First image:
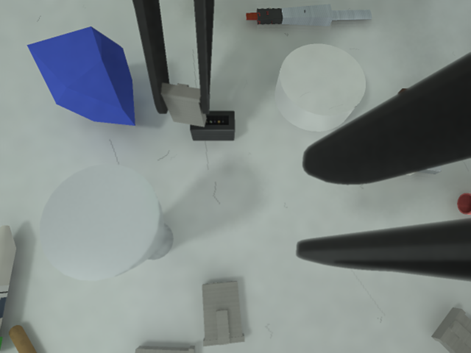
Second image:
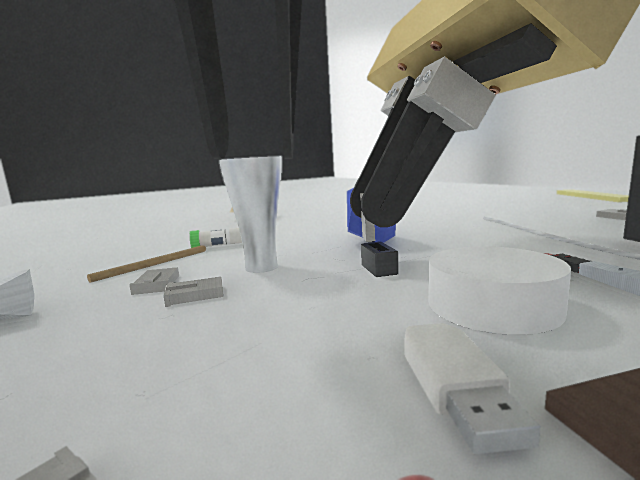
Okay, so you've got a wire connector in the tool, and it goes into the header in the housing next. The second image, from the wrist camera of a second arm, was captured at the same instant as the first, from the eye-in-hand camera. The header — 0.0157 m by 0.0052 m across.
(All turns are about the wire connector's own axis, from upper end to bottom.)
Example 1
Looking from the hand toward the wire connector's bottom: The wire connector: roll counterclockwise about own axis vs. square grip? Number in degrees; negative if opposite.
-12

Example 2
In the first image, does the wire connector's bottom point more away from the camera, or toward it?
Away

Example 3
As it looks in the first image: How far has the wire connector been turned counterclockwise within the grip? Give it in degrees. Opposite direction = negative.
-12
